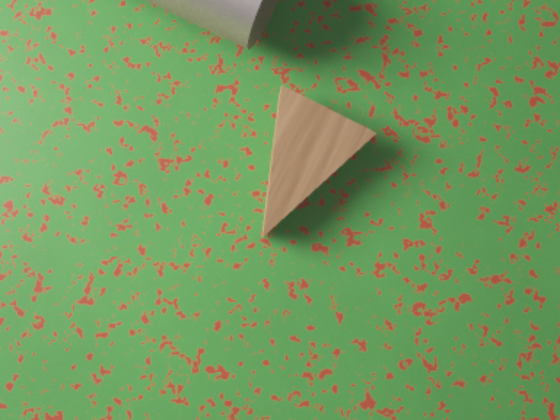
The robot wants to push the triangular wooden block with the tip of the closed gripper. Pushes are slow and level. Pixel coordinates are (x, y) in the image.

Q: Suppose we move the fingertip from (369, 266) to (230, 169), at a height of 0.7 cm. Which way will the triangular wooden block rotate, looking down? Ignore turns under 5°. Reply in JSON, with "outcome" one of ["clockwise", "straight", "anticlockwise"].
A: {"outcome": "clockwise"}
